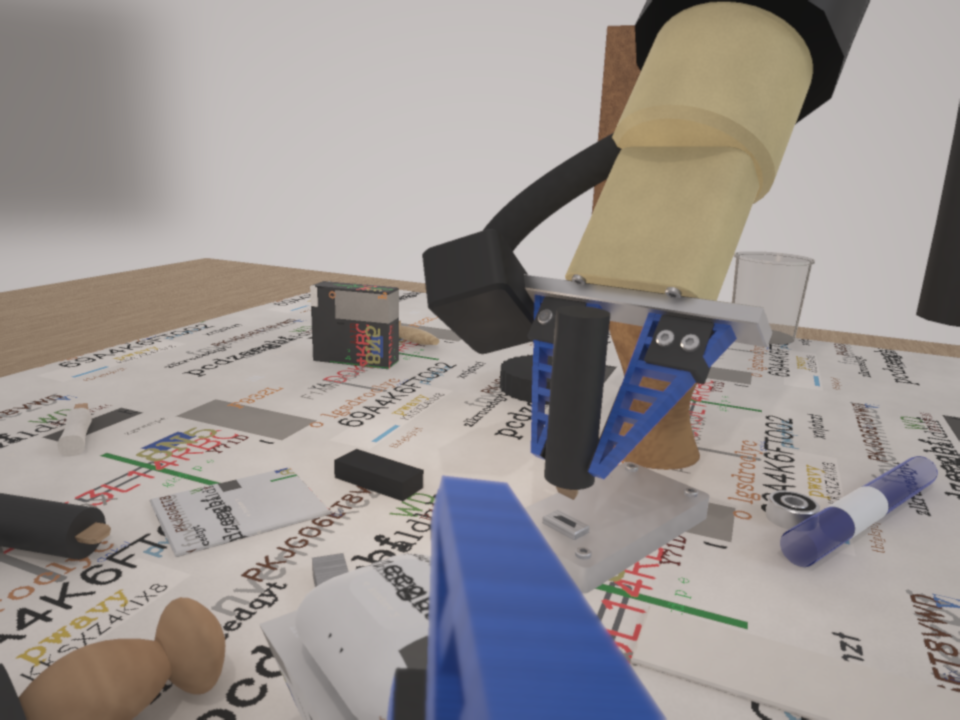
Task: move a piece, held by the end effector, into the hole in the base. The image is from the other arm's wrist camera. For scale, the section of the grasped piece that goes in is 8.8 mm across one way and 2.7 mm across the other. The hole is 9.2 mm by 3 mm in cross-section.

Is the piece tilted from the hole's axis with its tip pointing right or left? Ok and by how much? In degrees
0 deg
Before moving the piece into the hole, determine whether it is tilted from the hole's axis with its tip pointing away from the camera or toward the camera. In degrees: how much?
0 deg
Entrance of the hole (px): (566,520)
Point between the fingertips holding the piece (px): (566,465)
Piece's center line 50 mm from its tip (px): (580,345)
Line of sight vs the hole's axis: 60 deg
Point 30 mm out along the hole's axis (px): (572,435)
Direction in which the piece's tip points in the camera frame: [-0.04, 0.96, 0.29]
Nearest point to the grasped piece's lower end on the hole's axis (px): (568,495)
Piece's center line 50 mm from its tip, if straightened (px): (579,345)
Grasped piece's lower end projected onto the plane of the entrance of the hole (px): (565,520)
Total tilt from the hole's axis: 0 deg
